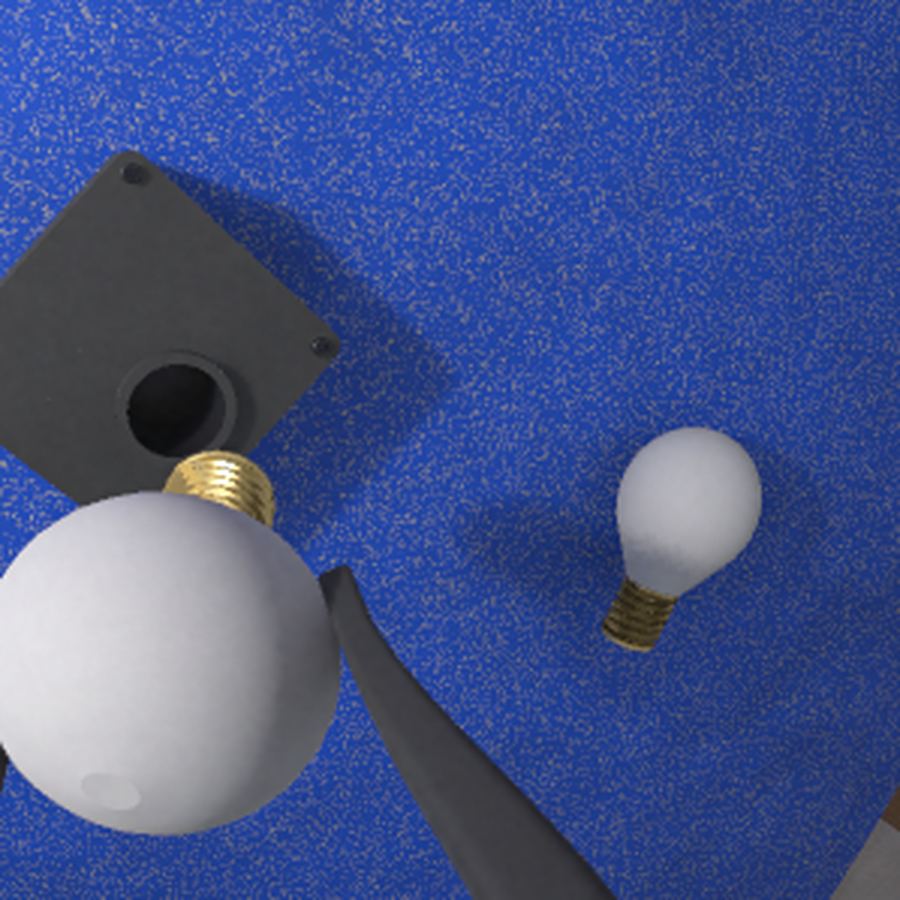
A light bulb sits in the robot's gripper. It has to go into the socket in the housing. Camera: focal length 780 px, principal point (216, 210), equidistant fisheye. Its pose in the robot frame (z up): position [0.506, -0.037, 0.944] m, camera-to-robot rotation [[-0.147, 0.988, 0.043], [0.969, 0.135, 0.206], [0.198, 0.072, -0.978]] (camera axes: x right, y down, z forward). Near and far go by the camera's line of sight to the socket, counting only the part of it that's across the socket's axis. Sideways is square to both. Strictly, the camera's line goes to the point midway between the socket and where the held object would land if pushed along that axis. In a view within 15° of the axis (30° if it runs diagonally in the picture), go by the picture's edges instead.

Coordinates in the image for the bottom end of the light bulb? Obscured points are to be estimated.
(221, 496)
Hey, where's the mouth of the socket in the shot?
(176, 411)
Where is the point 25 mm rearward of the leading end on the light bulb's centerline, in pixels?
(200, 554)
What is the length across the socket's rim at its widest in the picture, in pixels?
99
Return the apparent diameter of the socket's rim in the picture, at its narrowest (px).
92
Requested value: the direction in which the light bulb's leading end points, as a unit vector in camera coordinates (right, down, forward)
[0.17, -0.14, 0.97]
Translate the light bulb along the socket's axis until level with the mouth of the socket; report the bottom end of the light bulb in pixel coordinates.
(198, 449)
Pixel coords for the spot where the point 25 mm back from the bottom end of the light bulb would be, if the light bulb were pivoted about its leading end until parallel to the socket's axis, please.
(246, 546)
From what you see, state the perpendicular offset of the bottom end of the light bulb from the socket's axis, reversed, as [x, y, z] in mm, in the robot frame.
[-10.1, -7.2, 0.0]
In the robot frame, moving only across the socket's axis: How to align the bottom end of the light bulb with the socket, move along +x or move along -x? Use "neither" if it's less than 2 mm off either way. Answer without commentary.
-x
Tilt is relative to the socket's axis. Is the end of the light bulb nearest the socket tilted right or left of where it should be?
right
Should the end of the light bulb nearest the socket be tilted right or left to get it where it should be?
left
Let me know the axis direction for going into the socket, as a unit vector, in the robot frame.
[0.00, 0.00, -1.00]
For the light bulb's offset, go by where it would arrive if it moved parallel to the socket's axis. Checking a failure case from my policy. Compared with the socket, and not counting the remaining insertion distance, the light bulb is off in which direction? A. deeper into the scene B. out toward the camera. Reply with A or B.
A
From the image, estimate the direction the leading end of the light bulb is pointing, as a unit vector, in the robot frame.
[-0.12, 0.35, -0.93]
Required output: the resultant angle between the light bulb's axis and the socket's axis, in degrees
21.8
